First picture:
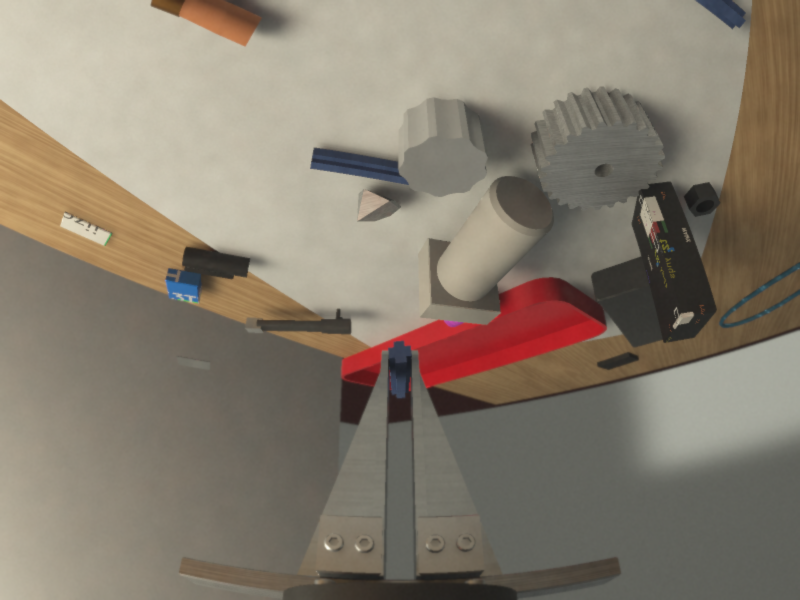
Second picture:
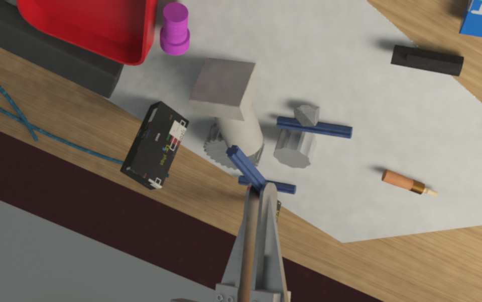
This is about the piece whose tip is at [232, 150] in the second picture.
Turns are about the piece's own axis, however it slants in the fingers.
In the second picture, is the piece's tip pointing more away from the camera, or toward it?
Toward
